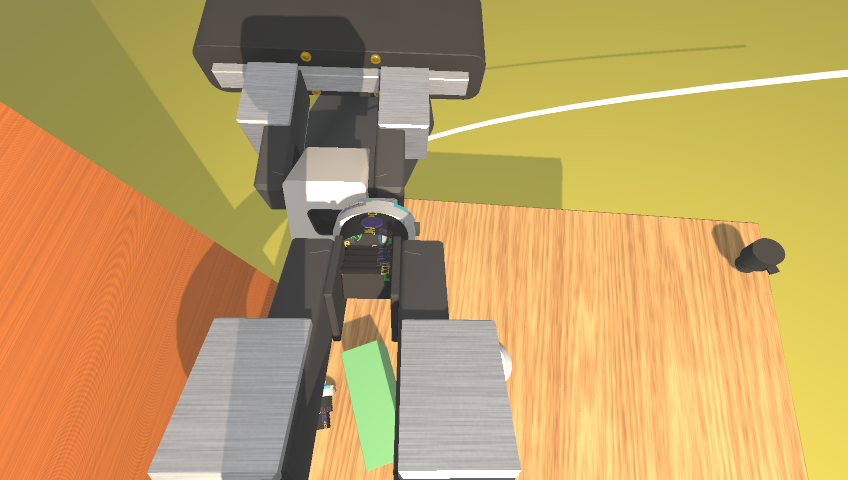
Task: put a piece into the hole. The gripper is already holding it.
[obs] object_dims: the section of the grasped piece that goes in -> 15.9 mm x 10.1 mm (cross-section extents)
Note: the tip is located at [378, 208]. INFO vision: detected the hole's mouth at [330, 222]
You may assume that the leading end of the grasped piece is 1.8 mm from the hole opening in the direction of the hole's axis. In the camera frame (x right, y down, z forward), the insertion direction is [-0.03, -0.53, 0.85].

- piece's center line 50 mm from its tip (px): [367, 284]
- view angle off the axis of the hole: 32°
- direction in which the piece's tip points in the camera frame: [-0.03, -0.53, 0.85]
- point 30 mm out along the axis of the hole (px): [316, 263]
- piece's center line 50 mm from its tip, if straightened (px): [367, 284]
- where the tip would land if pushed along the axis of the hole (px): [378, 206]
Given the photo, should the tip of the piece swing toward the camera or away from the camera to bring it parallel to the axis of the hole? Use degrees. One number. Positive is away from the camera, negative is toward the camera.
0
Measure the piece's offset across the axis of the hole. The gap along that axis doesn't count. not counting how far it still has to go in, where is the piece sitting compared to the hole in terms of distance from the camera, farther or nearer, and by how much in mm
nearer, 13 mm
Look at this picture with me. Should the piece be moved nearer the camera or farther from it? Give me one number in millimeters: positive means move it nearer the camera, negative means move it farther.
-13 mm
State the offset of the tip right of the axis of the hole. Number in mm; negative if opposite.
18
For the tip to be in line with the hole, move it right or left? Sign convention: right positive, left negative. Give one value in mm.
-18
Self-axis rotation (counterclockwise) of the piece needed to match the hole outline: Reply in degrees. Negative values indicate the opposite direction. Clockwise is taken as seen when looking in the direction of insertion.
0
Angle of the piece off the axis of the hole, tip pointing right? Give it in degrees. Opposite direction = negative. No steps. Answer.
0
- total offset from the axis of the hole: 22 mm
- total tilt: 0°
